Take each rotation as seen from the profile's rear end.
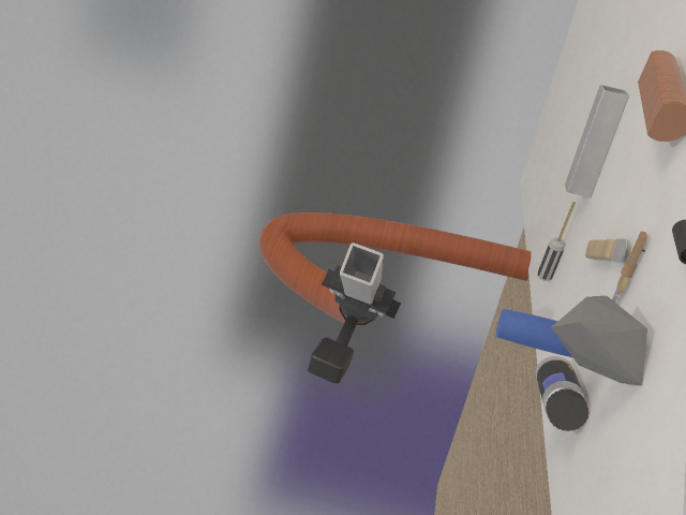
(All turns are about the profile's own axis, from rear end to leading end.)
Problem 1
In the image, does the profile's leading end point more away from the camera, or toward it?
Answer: Toward
